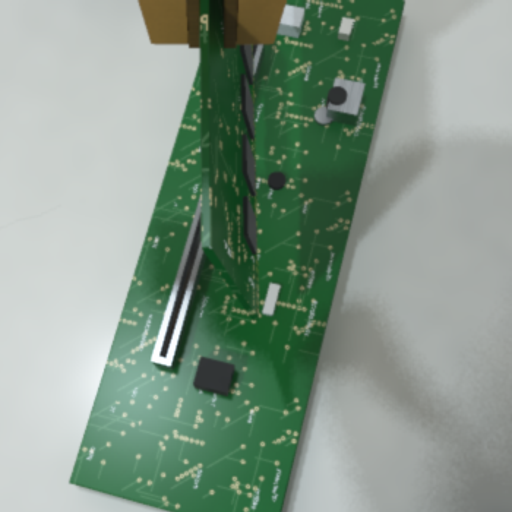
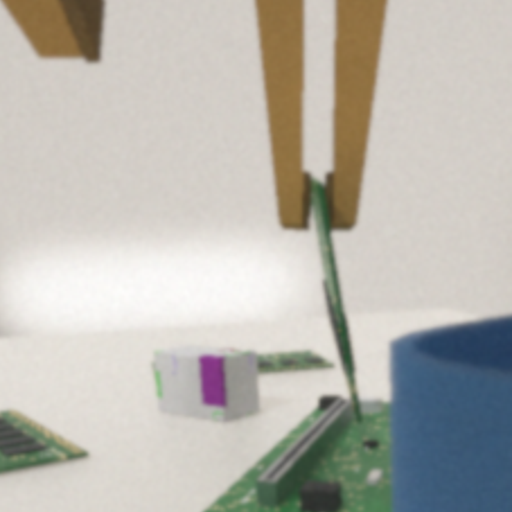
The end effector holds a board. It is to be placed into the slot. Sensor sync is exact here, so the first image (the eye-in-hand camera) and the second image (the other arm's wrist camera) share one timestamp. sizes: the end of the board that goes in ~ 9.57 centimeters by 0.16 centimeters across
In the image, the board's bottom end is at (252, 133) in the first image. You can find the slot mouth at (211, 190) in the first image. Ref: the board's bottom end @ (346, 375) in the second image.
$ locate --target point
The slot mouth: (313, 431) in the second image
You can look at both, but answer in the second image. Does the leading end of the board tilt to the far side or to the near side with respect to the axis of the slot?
far side
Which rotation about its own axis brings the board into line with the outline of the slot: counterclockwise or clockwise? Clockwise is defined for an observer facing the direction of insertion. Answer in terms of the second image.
clockwise
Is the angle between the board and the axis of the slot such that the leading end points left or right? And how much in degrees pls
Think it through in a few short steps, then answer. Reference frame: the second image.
Leading end at (346, 375)
50 mm back along its center line: (319, 213)
If it were straight, that would be at (341, 210)
The difference has a component of 22.3 px left
At about 3.38 px/mm, that's 22.3 / 3.38 = 6.6 mm
Its upper end leans asin(6.6 / 50) = 8° that way, so its leading end points right
So: right, 8 deg
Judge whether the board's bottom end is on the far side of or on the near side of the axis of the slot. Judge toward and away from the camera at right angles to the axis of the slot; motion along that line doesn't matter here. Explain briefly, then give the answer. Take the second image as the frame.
The second image: leading end at (346, 375), slot at (313, 431)
The first image: leading end at (252, 133), slot at (211, 190)
Let g be the gap along the axis, d the offset away from the second image's camera, and s the offset to the right in the second image
s ≈ 11.0 mm
In the second image it looks 17.2 mm out along the axis: 0.97 g + 0.24 d - 0.01 s = 17.2
In the first image it looks 12.6 mm out along the axis: 0.45 g + 0.88 d - 0.14 s = 12.6
Solving: g = 15.9 mm, d = 7.9 mm
So: far side
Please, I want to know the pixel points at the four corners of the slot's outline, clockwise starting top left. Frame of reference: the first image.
(249, 45), (257, 47), (168, 352), (160, 350)
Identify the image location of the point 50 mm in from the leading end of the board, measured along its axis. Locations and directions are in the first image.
(214, 9)
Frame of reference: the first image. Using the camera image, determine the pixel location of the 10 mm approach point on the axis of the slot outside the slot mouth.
(208, 173)
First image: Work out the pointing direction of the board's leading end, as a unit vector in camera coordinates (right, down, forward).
[0.19, 0.15, 0.97]
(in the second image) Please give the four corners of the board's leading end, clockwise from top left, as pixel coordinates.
(335, 344), (340, 343), (362, 419), (356, 420)
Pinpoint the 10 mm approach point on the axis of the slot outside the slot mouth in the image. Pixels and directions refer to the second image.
(312, 400)
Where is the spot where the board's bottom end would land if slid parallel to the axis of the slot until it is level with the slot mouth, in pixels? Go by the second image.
(348, 424)
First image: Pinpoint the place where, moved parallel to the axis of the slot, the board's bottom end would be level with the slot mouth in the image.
(252, 164)
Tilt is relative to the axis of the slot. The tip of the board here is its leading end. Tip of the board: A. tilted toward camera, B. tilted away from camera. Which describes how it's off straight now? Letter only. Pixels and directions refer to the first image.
B
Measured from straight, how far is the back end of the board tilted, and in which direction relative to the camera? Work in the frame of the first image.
4°, toward the camera
